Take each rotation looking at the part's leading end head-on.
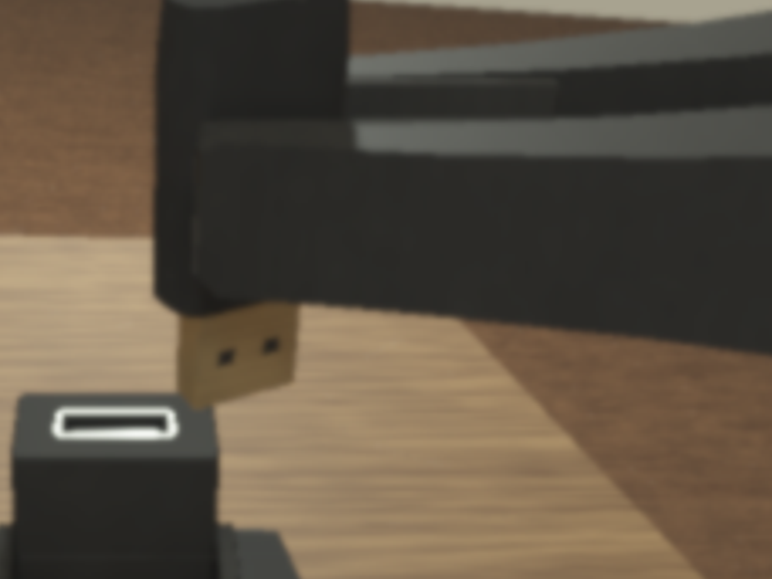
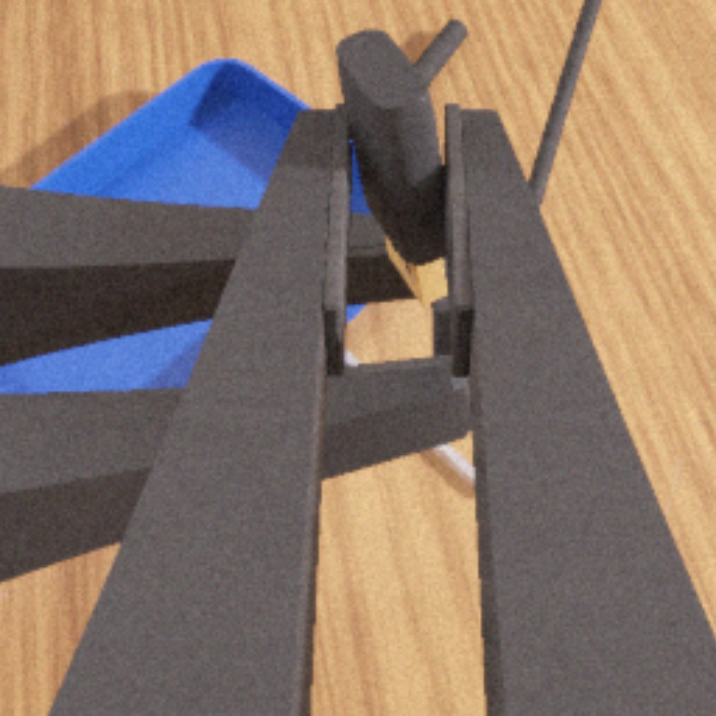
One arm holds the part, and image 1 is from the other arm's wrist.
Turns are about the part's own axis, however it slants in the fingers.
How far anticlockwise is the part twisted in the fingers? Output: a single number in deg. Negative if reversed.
-25.6
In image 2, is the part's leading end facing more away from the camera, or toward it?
Away
